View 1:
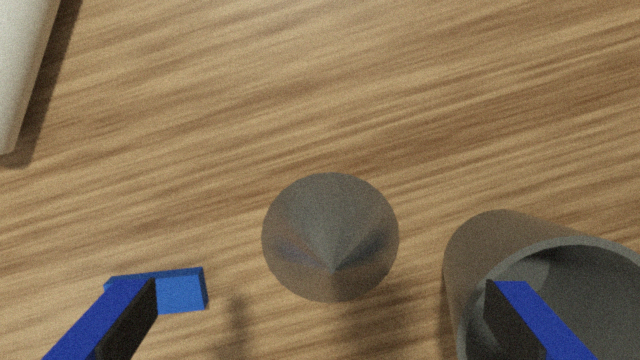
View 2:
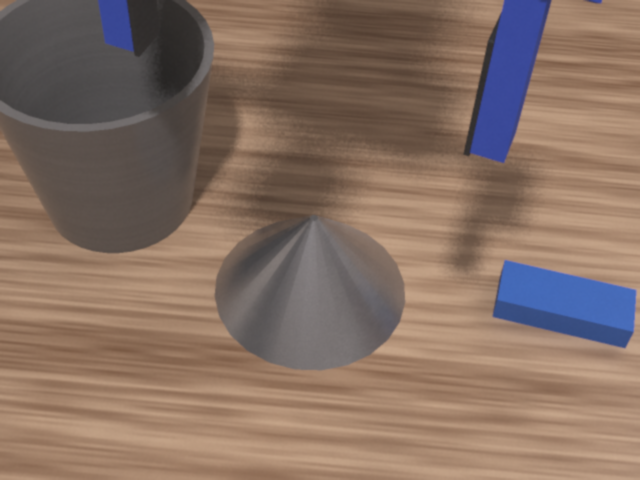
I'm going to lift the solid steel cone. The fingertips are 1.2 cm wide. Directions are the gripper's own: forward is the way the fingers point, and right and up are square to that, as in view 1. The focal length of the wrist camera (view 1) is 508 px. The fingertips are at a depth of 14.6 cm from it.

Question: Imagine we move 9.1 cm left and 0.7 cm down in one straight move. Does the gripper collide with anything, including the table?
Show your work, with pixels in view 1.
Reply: Path of the gripper's tip: [320, 297] to [7, 317]
Height above the table: 12.5 cm to 12.5 cm
Nothing is in the way.
Answer: No.

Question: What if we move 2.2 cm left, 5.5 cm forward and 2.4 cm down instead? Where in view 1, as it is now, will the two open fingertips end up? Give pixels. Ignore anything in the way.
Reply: [149, 288] and [382, 289]

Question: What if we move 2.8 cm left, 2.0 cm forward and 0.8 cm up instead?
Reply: [86, 245] and [378, 246]

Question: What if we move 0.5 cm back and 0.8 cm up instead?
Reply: [149, 277] and [492, 279]

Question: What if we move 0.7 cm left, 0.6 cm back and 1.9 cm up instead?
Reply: [117, 243] and [469, 244]
